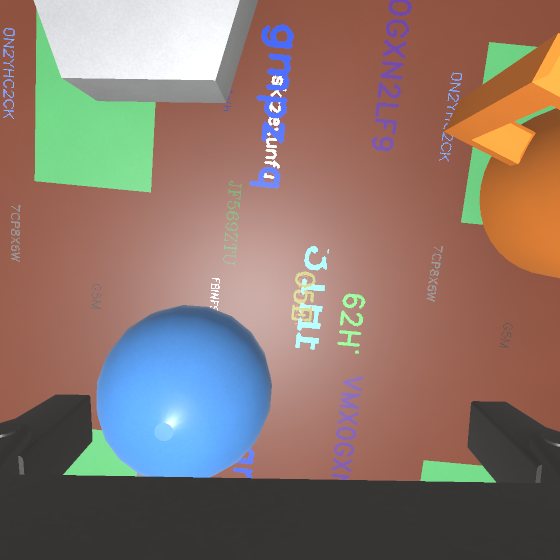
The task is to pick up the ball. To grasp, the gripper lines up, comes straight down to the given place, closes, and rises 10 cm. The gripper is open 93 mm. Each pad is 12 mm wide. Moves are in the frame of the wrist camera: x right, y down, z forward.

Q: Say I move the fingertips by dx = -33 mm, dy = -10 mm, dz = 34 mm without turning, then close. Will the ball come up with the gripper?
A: No
